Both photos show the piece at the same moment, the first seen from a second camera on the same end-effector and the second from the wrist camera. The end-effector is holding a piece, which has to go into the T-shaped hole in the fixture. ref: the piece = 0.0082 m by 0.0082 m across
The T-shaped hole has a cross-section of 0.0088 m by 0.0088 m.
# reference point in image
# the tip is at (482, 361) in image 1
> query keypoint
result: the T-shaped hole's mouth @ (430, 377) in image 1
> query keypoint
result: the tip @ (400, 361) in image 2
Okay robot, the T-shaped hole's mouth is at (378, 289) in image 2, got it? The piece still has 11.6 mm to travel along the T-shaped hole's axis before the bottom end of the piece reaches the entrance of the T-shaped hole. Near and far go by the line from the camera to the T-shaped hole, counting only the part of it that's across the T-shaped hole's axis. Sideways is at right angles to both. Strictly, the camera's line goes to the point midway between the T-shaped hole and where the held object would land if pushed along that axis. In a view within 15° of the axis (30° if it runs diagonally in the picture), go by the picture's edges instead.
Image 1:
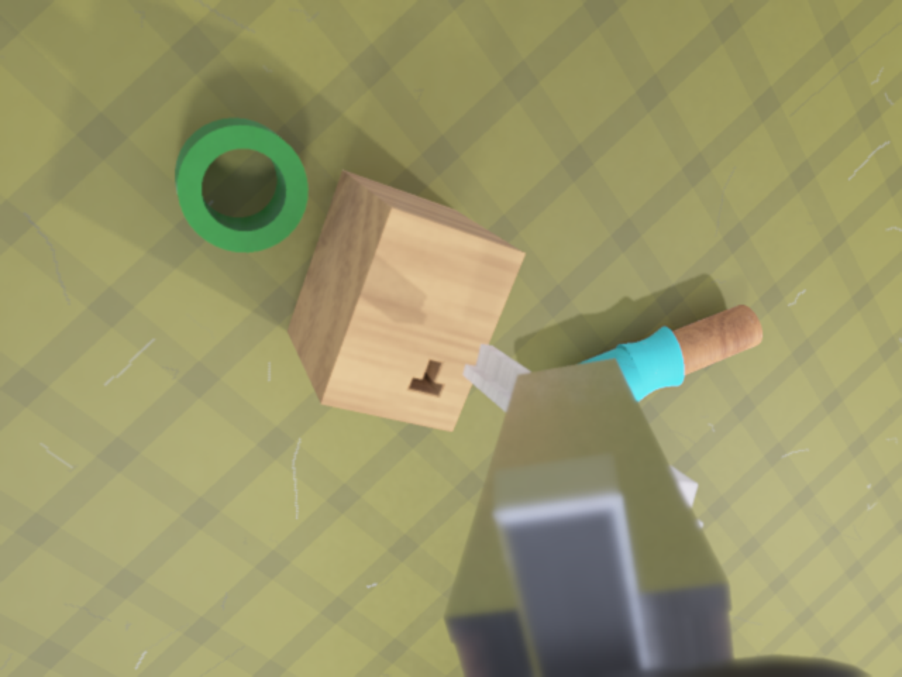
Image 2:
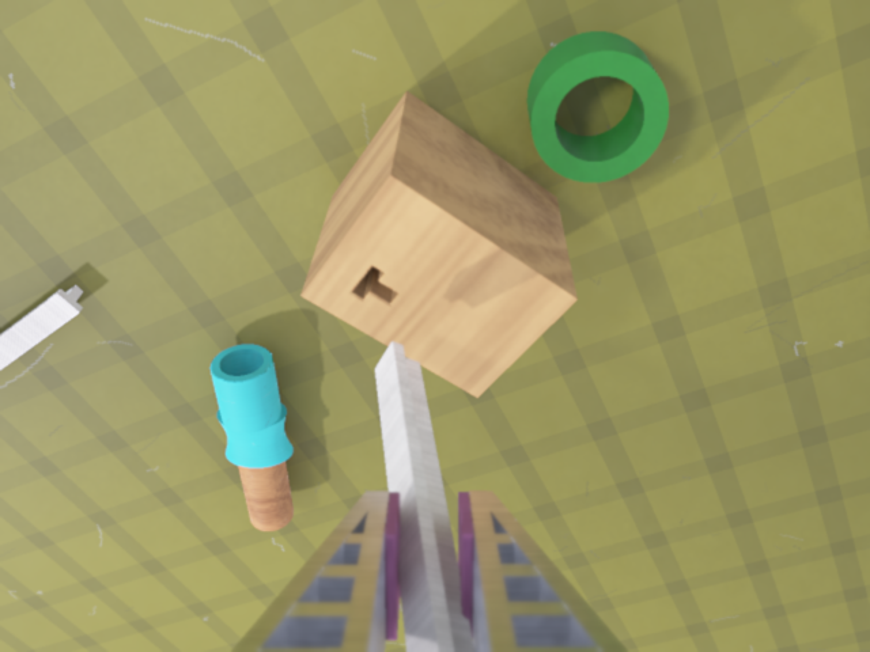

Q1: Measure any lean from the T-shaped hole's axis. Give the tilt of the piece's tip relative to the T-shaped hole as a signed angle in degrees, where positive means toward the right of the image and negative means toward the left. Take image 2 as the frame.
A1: -9°
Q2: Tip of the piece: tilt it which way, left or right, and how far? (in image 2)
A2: 9° to the right
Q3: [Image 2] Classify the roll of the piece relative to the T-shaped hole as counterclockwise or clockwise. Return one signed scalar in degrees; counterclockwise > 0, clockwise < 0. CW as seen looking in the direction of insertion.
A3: +6
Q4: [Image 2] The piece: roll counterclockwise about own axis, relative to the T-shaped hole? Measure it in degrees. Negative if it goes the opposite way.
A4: +6
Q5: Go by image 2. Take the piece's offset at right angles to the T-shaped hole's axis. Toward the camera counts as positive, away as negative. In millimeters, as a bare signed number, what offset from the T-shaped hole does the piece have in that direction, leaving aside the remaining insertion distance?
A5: -10.0
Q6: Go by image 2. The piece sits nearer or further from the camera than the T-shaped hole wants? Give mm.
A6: Further, 10.0 mm.
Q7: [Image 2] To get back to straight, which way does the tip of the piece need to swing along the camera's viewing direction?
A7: Toward the camera
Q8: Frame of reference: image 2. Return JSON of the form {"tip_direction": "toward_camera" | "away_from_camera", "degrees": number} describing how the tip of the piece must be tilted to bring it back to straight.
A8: {"tip_direction": "toward_camera", "degrees": 3}
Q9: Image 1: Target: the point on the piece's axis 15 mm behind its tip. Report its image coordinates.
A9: (504, 377)
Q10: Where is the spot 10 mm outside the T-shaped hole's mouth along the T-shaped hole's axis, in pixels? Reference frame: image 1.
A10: (443, 393)
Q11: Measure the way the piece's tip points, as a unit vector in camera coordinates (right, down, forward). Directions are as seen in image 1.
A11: [-0.28, -0.22, 0.93]
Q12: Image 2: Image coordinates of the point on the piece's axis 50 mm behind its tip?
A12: (428, 541)
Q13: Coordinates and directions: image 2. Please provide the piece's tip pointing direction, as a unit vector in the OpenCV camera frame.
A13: [-0.13, -0.57, 0.81]
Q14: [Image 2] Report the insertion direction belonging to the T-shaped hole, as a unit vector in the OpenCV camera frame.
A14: [0.03, -0.59, 0.81]
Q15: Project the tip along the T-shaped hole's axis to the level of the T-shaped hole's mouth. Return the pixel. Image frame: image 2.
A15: (403, 329)
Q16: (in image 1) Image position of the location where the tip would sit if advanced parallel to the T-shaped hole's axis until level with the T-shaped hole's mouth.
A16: (465, 343)
